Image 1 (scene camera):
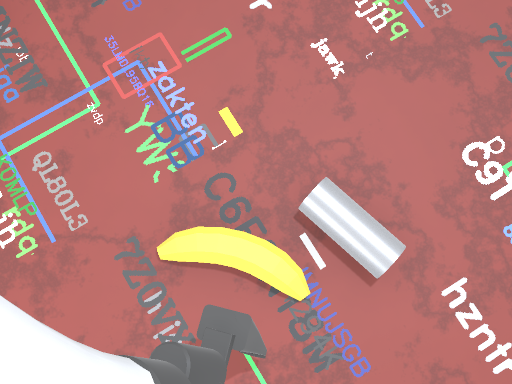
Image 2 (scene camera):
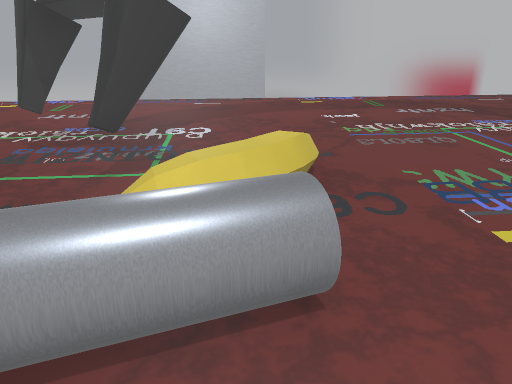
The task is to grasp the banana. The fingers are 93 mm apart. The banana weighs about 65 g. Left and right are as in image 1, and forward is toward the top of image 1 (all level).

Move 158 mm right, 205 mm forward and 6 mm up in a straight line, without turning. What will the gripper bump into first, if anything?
The steel rod
